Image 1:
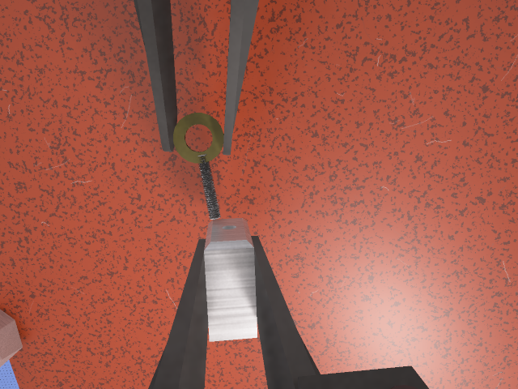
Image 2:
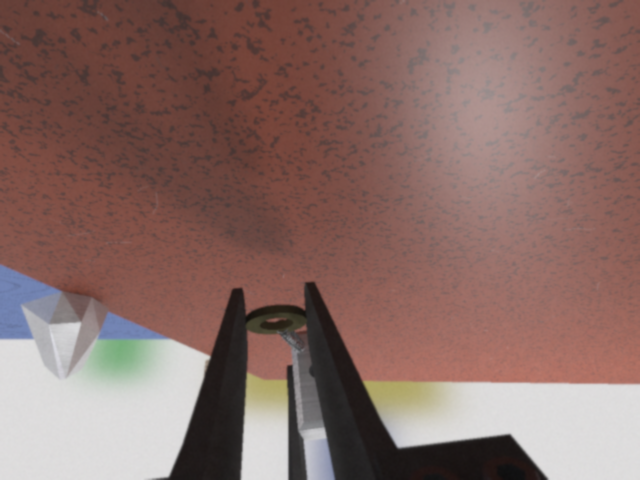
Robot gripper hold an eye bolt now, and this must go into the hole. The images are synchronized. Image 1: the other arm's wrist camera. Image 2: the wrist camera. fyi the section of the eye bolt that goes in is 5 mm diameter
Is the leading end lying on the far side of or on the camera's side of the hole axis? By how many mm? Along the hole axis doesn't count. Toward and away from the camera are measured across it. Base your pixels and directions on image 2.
10.1 mm to the far side
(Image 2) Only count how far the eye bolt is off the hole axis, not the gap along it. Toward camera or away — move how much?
10.1 mm toward the camera.
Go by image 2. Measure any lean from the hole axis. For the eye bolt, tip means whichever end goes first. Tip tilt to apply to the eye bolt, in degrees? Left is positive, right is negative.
+8°
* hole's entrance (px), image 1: [229, 227]
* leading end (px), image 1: [215, 217]
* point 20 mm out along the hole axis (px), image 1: [226, 176]
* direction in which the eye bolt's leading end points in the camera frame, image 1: [0.18, 0.97, 0.17]
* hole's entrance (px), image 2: [316, 370]
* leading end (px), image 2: [298, 346]
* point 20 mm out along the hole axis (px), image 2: [313, 356]
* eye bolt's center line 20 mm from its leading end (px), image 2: [286, 331]
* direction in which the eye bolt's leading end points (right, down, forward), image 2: [0.18, 0.48, 0.85]
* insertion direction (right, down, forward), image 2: [0.05, 0.52, 0.85]
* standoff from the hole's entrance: 1.8 mm
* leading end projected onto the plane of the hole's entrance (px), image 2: [299, 347]
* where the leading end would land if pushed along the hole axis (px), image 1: [215, 222]
